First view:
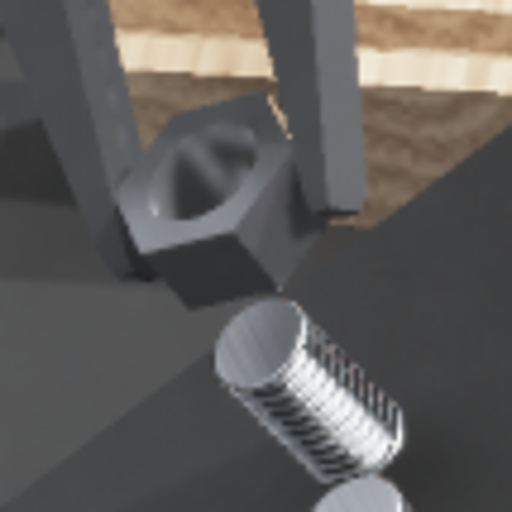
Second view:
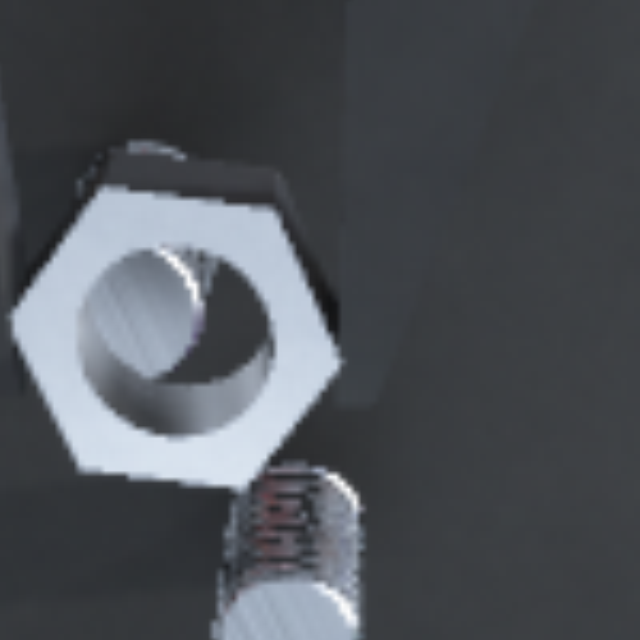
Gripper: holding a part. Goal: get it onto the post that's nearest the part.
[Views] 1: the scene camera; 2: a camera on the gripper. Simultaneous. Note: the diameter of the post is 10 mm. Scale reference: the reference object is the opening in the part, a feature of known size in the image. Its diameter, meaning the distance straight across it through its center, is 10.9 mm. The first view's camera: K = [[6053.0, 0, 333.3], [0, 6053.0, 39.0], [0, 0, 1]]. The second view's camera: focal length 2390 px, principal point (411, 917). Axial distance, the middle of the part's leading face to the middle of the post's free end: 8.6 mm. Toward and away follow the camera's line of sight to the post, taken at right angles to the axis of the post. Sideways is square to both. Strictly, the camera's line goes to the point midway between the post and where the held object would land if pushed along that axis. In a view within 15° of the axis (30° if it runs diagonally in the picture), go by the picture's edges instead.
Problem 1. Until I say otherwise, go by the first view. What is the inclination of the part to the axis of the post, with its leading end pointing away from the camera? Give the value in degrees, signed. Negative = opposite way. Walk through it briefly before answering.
If it were straight, the part would be seen about 49° from end-on
It's seen about 52° from end-on
Its back end leans 52 - 49 = 3° away from the camera, so its leading end points toward the camera
Answer: -3
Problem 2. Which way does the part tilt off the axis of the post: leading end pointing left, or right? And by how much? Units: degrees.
4° left
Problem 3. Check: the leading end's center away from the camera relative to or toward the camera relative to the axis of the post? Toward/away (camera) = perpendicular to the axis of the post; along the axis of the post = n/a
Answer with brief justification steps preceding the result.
The first view: leading end at (252, 231), post at (257, 342)
The second view: leading end at (184, 295), post at (124, 313)
Let g be the gap along the axis, d the offset away from the first view's camera, and s the offset to the right in the first view
s ≈ 6.5 mm
In the first view it looks 7.2 mm out along the axis: 0.75 g + 0.67 d - 0.01 s = 7.2
In the second view it looks -1.9 mm out along the axis: 0.4 g - 0.58 d - 0.71 s = -1.9
Solving: g = 8.6 mm, d = 1.2 mm
Answer: away
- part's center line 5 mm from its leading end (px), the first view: (223, 196)
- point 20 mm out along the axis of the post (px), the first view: (135, 219)
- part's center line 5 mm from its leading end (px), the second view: (179, 322)
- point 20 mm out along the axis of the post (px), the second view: (88, 456)
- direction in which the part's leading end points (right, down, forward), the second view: [-0.02, -0.53, 0.85]
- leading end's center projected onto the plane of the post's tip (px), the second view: (195, 240)
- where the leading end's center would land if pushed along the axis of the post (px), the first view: (303, 284)
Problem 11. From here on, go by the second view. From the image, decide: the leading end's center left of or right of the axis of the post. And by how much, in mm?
3.3 mm right
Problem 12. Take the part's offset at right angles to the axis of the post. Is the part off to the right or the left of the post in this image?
The right
